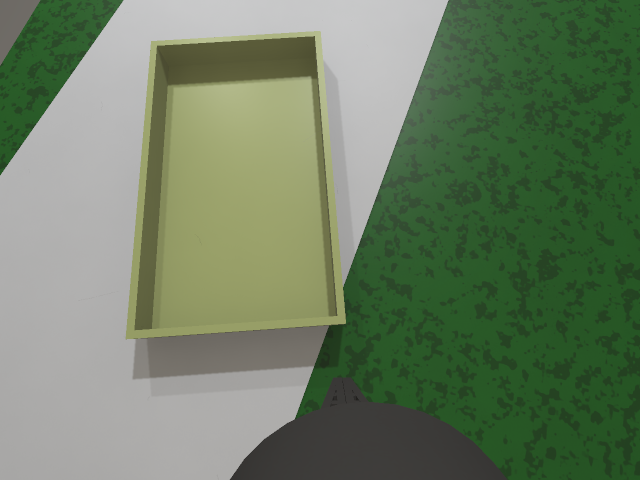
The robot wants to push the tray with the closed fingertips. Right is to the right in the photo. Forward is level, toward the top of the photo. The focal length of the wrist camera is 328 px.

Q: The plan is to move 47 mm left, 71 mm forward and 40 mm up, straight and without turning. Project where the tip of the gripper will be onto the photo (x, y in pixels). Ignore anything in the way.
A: (238, 224)

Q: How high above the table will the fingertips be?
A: 51 mm

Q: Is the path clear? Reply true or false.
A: true
